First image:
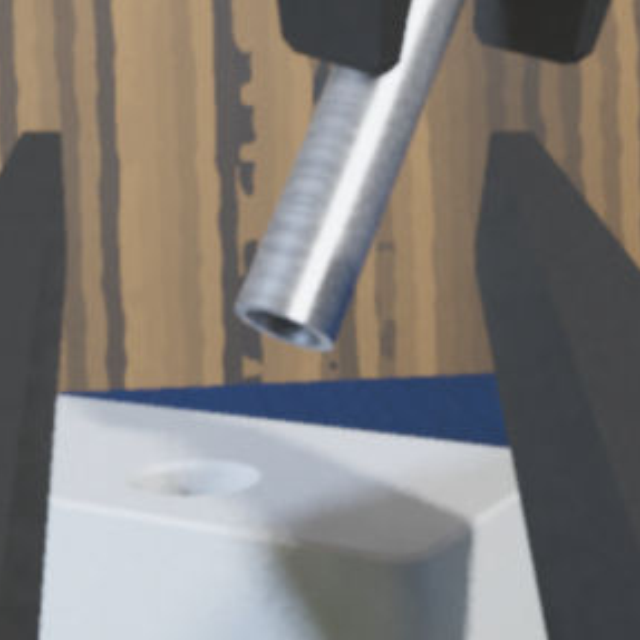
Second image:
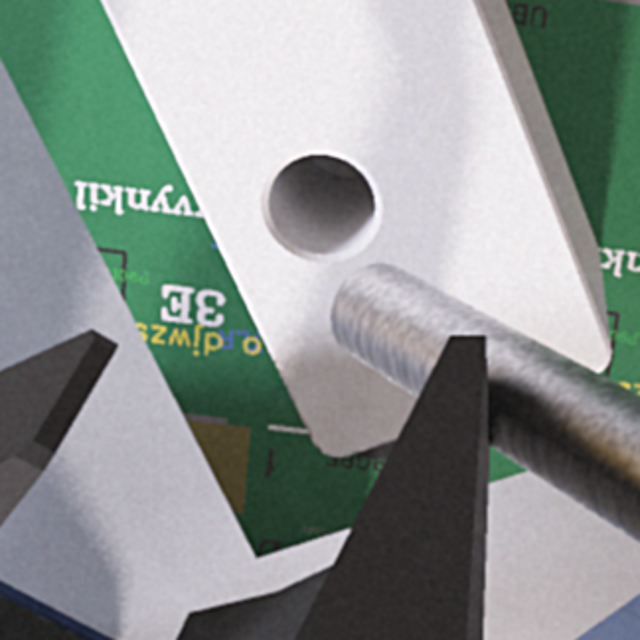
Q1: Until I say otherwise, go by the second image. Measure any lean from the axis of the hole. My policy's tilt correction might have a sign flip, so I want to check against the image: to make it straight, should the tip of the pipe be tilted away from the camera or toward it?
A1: The tip should be tilted toward the camera.
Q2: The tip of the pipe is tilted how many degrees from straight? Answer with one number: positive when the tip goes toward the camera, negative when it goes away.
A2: -14.9°
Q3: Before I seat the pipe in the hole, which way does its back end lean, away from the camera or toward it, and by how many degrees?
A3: Toward the camera, by 14.9 degrees.
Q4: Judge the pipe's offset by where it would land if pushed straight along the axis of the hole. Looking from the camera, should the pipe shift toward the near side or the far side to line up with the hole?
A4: Near side
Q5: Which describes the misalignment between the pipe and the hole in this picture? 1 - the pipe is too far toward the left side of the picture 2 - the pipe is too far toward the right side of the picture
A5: 2
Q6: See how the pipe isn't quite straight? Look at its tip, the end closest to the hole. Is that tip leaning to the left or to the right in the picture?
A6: Left
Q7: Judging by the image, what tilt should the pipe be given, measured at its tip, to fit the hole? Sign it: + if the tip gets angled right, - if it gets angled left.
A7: 30.4°
